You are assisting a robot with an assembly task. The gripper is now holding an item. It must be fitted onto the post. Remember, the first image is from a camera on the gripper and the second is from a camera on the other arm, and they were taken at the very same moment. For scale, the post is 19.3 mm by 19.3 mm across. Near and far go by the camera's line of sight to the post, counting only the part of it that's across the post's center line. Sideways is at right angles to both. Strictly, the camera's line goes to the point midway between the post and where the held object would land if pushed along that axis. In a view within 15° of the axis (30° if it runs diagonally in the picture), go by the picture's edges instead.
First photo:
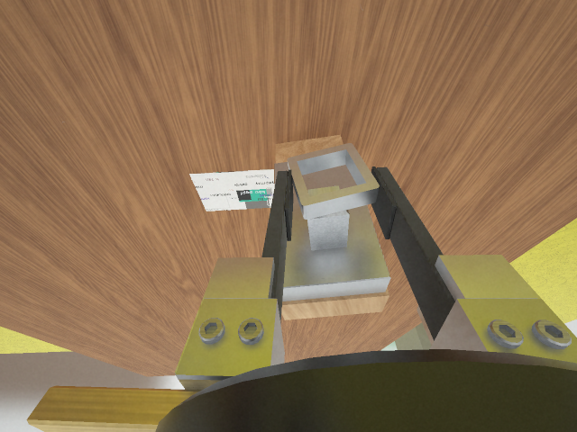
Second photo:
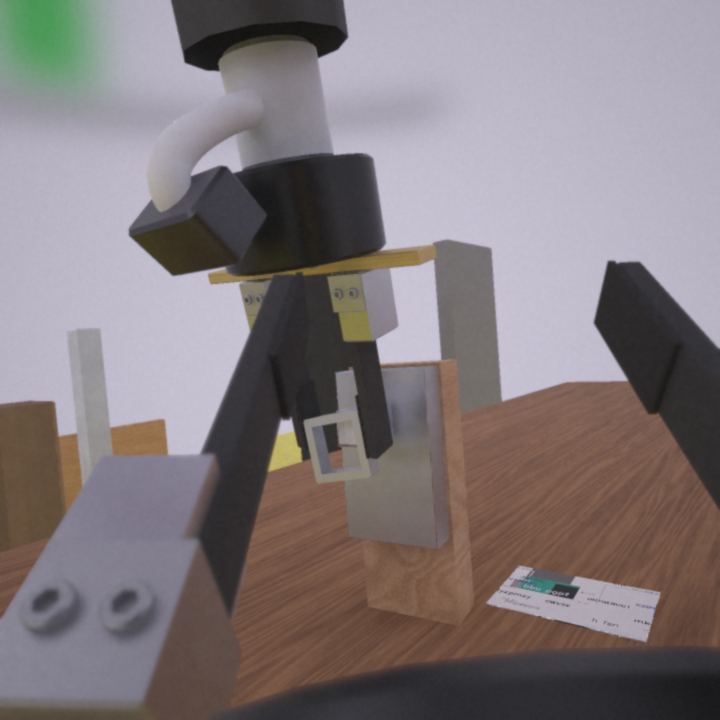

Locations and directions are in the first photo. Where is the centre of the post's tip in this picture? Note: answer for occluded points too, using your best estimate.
(325, 198)
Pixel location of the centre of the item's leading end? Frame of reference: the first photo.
(329, 186)
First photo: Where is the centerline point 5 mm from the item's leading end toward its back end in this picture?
(329, 178)
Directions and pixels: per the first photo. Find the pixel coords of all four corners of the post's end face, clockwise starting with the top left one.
(307, 189), (338, 185), (344, 208), (310, 213)
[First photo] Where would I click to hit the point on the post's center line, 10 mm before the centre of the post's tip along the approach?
(324, 183)
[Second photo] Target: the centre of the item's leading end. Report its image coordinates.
(346, 443)
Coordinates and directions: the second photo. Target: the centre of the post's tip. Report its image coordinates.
(350, 429)
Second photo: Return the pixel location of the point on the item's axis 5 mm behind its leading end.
(340, 445)
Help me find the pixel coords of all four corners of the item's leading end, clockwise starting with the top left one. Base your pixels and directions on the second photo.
(313, 417), (366, 406), (380, 472), (326, 478)
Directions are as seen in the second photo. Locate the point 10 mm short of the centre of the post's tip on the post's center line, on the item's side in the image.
(340, 433)
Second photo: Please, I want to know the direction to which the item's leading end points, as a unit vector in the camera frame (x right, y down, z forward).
[0.50, -0.08, 0.86]
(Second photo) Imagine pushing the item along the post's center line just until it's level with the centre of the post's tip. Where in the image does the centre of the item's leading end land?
(346, 443)
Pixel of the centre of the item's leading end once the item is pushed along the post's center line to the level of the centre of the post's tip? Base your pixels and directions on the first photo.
(329, 187)
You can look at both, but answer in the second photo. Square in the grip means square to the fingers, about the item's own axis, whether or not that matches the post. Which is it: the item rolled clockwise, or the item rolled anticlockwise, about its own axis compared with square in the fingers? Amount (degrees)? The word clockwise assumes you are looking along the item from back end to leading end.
13 degrees anticlockwise
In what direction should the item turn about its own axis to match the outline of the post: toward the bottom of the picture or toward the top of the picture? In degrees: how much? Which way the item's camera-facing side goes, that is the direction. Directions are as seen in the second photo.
9 degrees down
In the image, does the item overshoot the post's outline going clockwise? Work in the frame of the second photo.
No.
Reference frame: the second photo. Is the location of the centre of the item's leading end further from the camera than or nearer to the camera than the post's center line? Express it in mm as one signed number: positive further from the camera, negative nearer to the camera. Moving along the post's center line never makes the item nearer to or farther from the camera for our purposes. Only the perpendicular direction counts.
+5.3
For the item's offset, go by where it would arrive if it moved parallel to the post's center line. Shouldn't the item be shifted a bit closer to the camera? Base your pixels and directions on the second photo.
Yes
